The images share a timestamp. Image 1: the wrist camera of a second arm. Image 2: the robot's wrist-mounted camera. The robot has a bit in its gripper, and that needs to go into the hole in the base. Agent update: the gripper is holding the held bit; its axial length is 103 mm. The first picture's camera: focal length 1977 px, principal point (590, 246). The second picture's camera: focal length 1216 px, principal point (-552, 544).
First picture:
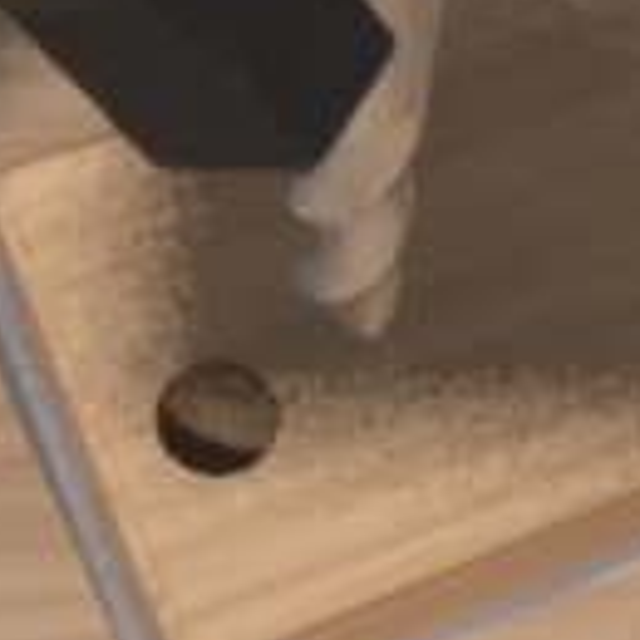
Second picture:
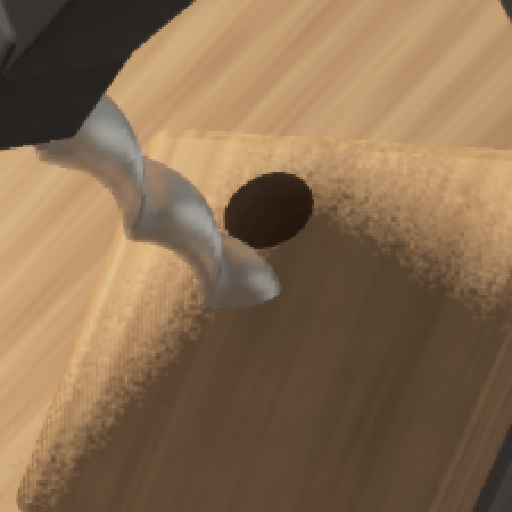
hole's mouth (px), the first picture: (217, 417)
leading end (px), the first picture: (346, 296)
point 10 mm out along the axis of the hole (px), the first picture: (220, 379)
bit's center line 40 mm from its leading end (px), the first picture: (352, 156)
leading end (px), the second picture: (243, 293)
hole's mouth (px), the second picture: (267, 210)
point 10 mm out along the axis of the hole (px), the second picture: (246, 191)
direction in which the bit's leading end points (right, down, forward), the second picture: [0.76, 0.24, 0.60]
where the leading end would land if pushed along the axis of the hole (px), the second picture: (260, 306)
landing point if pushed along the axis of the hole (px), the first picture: (338, 329)
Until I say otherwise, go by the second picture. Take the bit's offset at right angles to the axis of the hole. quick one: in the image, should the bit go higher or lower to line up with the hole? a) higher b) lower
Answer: a
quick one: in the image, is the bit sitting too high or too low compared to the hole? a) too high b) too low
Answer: b
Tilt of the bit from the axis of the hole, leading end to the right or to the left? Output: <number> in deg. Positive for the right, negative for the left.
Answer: 3
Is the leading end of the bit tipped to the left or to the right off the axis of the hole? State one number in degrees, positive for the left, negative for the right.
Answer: -3
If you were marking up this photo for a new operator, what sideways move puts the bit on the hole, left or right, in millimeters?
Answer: Right, 2.0 mm
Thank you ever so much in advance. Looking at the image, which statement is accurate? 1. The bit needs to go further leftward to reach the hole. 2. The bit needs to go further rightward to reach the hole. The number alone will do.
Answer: 2
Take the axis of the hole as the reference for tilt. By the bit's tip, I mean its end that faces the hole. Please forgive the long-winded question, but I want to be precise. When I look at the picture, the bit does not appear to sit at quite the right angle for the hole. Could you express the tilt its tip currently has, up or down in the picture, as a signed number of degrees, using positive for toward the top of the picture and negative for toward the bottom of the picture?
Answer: -9°
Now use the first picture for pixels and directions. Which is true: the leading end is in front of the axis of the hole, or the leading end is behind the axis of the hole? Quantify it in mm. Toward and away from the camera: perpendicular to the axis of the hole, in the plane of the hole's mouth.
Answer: behind, 10.2 mm
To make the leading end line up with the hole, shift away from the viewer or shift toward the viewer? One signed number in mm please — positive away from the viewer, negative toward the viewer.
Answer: -10.2
